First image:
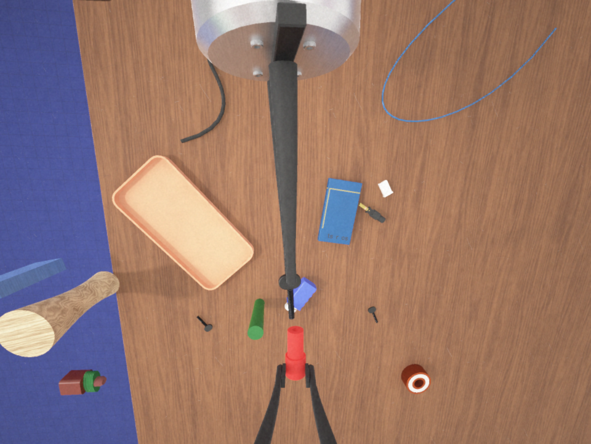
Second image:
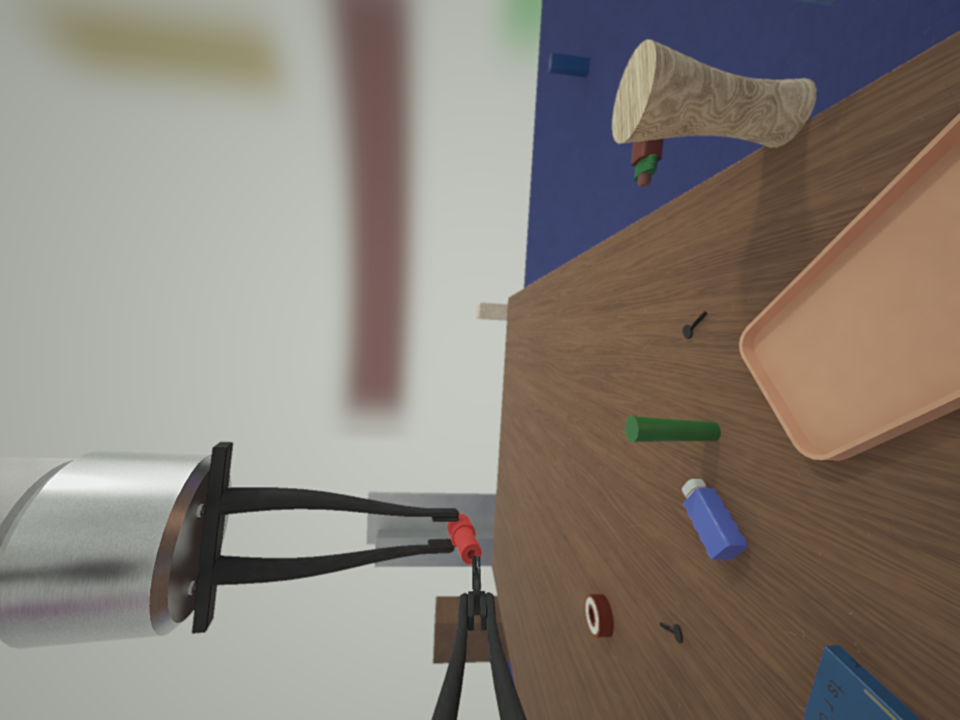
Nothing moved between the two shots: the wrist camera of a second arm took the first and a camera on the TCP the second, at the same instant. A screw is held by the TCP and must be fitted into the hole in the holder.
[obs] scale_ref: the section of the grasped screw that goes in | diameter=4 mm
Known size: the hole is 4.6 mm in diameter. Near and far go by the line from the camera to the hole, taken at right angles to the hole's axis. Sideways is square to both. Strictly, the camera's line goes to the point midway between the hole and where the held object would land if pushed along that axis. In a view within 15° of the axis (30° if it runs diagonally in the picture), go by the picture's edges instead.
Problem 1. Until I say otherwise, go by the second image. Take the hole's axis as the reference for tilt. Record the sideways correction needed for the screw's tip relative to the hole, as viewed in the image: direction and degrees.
Left, 12°
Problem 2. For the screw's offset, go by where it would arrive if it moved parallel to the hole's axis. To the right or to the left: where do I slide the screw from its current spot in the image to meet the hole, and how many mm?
To the left, 1.0 mm
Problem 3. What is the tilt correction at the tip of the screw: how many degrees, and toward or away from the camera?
10° toward the camera
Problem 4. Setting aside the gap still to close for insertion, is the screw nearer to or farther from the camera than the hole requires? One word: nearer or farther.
nearer
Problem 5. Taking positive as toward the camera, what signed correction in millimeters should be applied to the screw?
-2.4 mm
